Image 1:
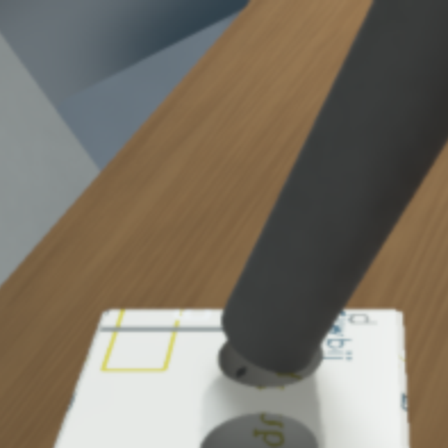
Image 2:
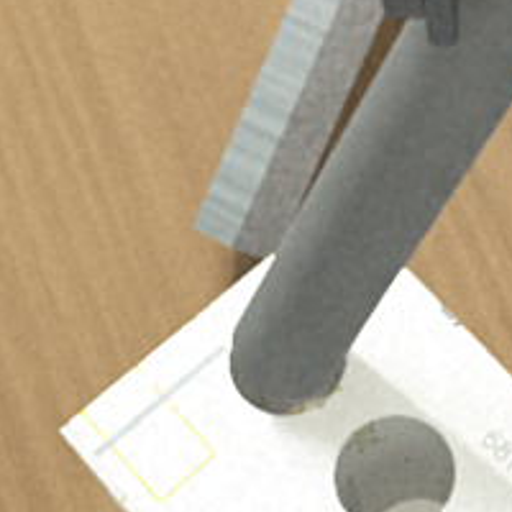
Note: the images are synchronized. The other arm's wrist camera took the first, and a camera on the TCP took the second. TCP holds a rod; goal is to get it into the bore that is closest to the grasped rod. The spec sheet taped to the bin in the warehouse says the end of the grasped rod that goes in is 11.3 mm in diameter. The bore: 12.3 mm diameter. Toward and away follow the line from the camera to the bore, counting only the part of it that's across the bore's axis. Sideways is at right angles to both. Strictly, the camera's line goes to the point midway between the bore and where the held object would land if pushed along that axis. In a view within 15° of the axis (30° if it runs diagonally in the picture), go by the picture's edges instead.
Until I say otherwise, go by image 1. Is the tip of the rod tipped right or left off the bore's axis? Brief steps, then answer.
Tip at (268, 334)
30 mm back along its center line: (395, 103)
If it were straight, that would be at (241, 44)
The difference has a component of 147.3 px right
At about 11.25 px/mm, that's 147.3 / 11.25 = 13.1 mm
Its tail end leans asin(13.1 / 30) = 26° that way, so its tip points left
=> Left

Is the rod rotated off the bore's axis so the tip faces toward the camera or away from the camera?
Away

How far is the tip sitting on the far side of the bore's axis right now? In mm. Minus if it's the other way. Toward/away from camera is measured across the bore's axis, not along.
-0.1
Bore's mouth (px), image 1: (270, 355)
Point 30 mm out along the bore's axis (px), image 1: (244, 78)
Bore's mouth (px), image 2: (287, 358)
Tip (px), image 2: (284, 349)
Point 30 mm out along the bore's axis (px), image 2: (241, 245)
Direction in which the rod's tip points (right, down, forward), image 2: [-0.42, 0.60, 0.68]
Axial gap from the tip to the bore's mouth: 2.8 mm
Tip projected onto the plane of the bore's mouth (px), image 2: (287, 358)
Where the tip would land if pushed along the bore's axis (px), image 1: (270, 355)
